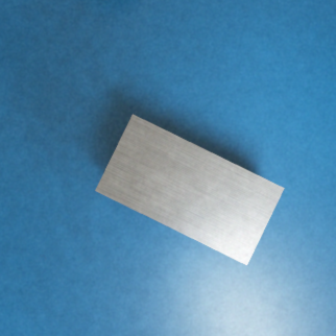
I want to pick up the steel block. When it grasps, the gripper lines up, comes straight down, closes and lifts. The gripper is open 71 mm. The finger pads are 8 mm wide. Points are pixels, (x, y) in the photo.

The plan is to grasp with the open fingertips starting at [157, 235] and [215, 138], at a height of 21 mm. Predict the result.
It's held firmly, and lifts cleanly.
